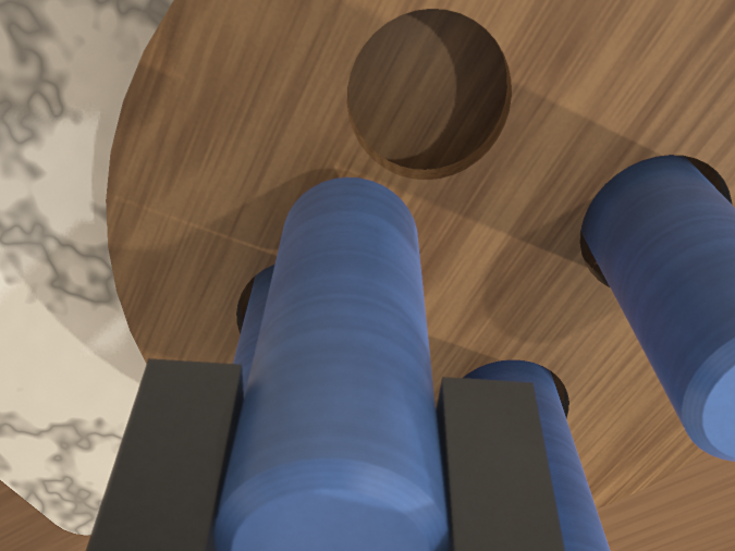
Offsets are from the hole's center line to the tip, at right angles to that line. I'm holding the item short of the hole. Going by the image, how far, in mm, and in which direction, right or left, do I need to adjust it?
15 mm, right
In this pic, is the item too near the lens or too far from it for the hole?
Too far
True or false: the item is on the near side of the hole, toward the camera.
False
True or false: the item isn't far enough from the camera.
False
